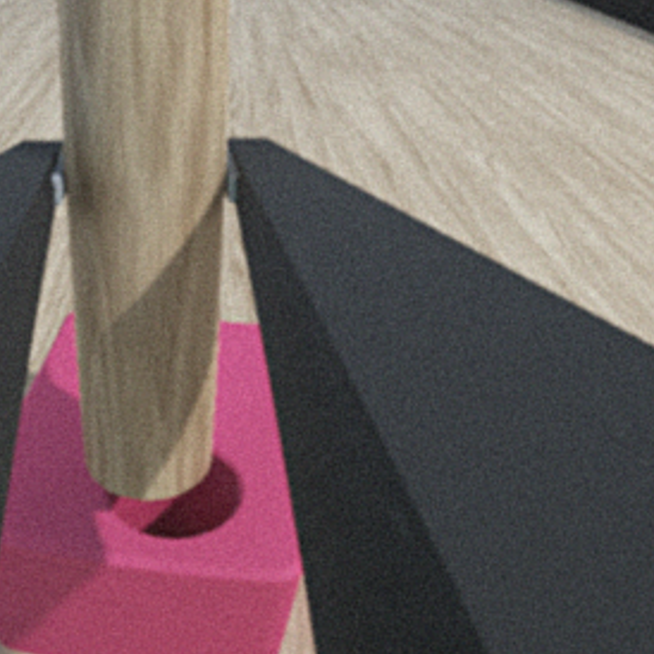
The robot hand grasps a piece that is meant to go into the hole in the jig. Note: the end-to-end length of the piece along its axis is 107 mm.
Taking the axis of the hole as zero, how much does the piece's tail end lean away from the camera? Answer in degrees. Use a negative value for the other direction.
0
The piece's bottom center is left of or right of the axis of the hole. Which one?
Left
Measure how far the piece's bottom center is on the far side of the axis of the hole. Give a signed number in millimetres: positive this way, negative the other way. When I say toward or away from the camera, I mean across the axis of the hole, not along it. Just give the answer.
-3.6
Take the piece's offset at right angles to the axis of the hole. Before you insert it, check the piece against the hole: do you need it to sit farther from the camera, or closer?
Farther
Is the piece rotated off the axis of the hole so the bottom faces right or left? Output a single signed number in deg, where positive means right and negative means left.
0
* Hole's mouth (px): (174,486)
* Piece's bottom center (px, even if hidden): (147,460)
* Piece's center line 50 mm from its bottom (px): (145,241)
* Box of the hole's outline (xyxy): [108, 441, 240, 536]
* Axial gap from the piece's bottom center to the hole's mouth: 12.1 mm
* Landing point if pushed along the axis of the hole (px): (147,498)
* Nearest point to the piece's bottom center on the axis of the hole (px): (175,447)
